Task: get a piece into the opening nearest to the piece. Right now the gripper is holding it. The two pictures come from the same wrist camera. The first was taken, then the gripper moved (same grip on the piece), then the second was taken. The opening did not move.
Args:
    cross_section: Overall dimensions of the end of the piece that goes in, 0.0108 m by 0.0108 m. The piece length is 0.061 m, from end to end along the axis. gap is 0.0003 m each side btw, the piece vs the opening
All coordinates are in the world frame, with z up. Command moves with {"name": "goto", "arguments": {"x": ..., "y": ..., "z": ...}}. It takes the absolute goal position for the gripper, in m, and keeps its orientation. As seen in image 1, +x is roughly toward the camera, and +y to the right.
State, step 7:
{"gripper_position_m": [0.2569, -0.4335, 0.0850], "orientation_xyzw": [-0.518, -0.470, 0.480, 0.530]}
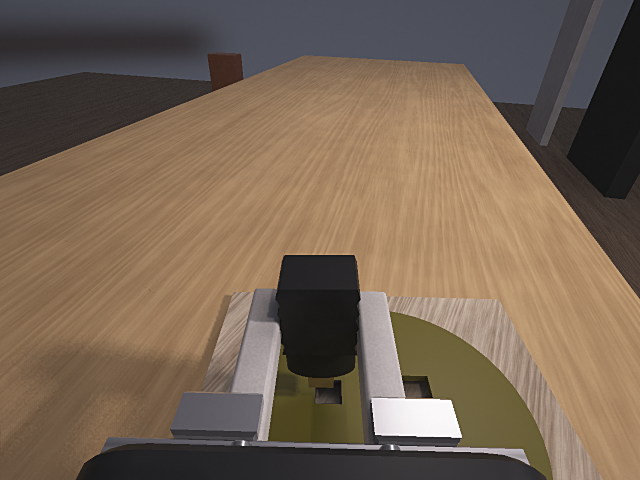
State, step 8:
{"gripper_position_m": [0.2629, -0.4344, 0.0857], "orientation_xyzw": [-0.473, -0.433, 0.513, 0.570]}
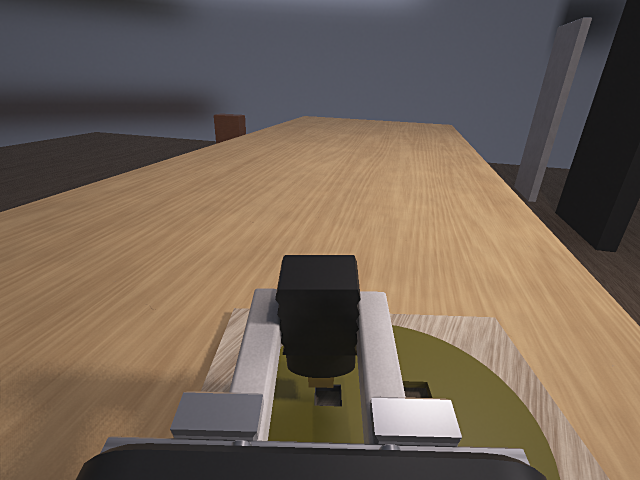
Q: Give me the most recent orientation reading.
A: [-0.473, -0.433, 0.513, 0.570]
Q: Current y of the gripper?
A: -0.4344 m
